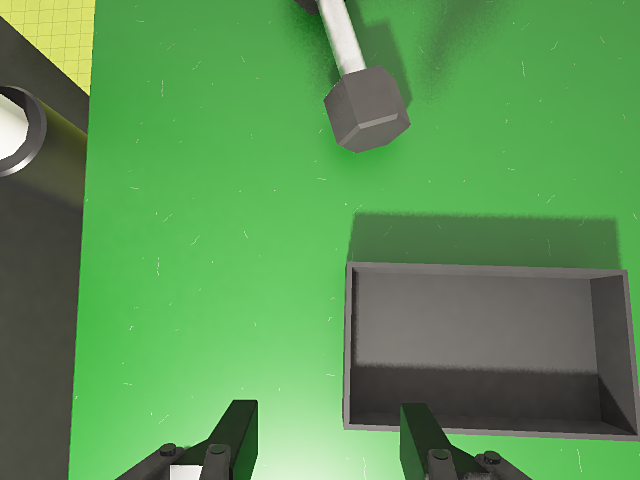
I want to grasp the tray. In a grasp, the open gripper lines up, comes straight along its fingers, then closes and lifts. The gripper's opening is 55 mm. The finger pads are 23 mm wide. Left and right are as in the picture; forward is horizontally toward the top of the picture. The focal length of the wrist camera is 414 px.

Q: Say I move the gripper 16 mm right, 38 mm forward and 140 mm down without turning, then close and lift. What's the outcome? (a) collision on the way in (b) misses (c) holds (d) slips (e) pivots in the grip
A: b

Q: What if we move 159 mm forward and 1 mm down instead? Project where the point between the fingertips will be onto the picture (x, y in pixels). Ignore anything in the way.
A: (327, 57)

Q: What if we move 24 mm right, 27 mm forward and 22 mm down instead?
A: (381, 352)

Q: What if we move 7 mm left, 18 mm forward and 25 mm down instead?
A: (313, 371)
